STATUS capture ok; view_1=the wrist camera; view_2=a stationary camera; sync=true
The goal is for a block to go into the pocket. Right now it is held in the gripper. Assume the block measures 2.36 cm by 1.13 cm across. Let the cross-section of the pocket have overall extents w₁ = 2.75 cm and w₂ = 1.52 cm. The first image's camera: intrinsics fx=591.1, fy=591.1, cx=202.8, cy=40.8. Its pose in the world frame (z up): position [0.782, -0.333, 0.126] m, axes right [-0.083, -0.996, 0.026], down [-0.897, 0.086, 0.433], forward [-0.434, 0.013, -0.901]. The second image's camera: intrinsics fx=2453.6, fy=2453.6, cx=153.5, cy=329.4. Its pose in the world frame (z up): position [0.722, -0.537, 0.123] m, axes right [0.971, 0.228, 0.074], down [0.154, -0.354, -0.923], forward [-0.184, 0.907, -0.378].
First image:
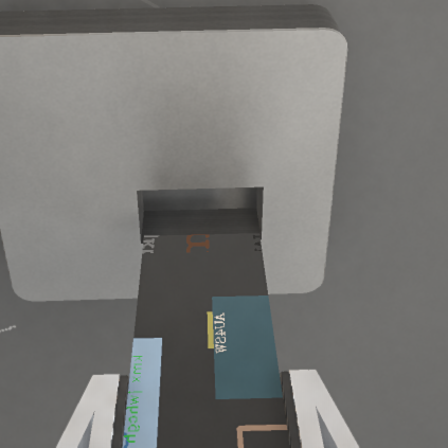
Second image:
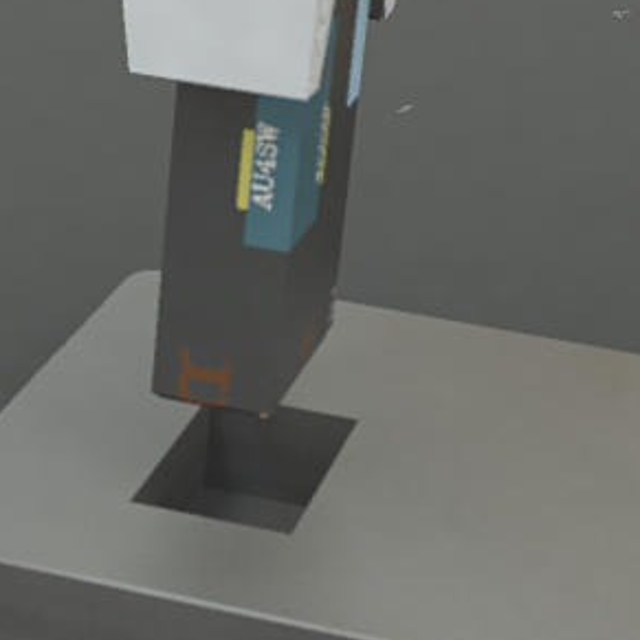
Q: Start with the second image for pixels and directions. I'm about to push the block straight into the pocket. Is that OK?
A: Yes. It's lined up and straight, so guide it straight in.
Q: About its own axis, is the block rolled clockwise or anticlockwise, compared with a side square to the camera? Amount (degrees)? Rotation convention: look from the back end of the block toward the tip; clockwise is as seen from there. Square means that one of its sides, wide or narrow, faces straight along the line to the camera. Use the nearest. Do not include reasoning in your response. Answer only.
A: clockwise, 13°
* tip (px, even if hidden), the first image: [202, 252]
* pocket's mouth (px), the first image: [200, 215]
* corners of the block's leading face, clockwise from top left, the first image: [148, 235], [255, 233], [254, 268], [150, 270]
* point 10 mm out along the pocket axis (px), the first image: [201, 249]
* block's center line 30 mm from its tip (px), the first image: [204, 391]
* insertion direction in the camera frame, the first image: [-0.03, -0.43, 0.90]
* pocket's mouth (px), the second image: [249, 458]
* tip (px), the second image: [244, 365]
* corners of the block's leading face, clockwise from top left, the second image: [226, 318], [321, 335], [264, 418], [161, 398]
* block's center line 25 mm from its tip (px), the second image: [269, 110]
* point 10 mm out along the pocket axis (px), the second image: [258, 362]
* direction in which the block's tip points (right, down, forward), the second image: [-0.08, 0.93, 0.37]
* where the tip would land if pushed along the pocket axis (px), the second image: [235, 456]
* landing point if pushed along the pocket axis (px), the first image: [201, 220]
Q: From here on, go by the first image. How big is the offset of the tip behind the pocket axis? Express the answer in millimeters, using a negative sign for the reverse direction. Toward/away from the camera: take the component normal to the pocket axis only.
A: 1.3
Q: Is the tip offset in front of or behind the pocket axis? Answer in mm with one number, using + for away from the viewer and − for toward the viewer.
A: 1.3
